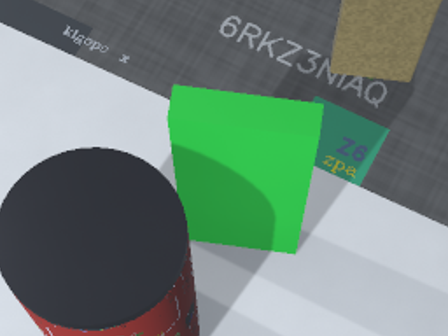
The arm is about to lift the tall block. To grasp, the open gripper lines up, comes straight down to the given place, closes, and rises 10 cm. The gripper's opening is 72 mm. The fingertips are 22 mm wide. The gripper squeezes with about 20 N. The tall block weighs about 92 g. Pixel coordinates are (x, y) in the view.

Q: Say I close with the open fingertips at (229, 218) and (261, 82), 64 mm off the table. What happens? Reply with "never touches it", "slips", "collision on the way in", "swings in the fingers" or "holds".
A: holds
